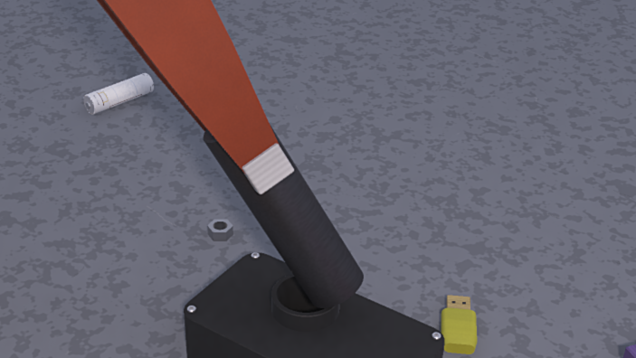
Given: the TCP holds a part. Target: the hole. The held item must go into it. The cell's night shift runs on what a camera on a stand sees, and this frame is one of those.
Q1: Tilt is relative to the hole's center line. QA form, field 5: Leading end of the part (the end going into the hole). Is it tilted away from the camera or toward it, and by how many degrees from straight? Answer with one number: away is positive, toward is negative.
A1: -4°
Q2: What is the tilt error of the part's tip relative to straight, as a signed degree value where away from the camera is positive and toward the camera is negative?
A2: -4°
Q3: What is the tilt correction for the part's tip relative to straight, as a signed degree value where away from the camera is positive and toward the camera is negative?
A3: +4°
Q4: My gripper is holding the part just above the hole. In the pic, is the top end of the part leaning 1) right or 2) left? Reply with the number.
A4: 2
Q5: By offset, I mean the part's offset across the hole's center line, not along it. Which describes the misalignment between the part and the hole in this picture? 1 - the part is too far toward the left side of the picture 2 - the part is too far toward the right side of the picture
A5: 2
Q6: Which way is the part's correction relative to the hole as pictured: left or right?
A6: Left
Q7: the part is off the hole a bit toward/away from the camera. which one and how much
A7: toward, 4.3 mm
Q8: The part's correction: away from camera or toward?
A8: Away from the camera.
